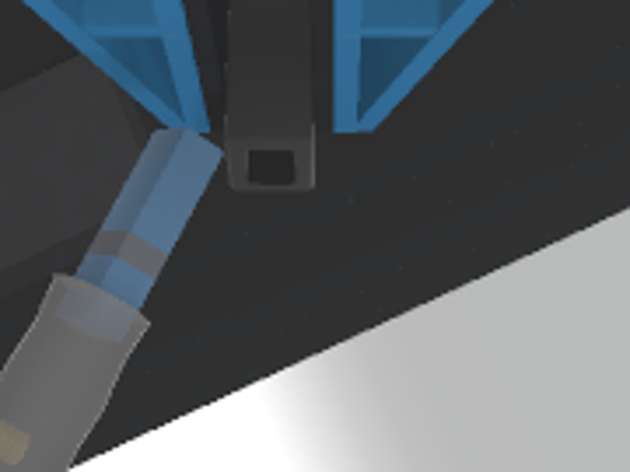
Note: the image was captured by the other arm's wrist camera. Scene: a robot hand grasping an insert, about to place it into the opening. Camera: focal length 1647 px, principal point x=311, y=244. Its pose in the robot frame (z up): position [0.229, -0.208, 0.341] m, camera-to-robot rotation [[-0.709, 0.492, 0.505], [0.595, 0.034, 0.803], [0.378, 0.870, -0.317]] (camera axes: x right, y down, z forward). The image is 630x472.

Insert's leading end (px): x=189, y=140
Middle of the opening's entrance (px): x=270, y=167
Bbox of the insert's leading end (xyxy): [153, 125, 225, 154]
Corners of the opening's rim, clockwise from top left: x=243, y=150, x=294, y=150, x=295, y=184, x=247, y=184
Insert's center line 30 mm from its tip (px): x=34, y=424
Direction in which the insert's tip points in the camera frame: [0.45, -0.86, 0.23]
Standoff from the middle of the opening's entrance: 2.0 mm
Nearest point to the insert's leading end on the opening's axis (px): x=269, y=185
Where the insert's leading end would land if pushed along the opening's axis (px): x=190, y=122
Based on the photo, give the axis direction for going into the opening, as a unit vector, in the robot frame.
[-0.26, 0.29, -0.92]
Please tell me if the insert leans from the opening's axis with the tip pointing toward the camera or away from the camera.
Toward
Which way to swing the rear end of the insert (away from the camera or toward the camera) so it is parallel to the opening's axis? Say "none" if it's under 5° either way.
Toward
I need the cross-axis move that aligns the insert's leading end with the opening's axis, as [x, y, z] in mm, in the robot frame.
[1.1, 11.6, 3.4]
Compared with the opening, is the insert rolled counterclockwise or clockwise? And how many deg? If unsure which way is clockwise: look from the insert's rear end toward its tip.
Clockwise, 36°
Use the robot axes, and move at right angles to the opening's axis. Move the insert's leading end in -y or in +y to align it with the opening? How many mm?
+y, 11.6 mm
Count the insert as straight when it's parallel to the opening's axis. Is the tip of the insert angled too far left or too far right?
Too far right
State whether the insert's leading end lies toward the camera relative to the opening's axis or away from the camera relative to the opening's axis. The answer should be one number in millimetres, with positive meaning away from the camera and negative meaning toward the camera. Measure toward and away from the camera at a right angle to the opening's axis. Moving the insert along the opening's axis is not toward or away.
-9.2
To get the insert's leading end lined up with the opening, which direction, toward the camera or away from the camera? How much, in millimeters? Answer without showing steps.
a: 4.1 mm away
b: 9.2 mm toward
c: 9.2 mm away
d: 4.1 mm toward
c
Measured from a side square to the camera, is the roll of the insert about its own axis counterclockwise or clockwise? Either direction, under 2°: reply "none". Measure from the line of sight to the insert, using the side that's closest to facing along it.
Clockwise
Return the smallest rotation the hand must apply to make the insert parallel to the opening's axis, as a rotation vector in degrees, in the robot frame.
[-12, -24, -4]
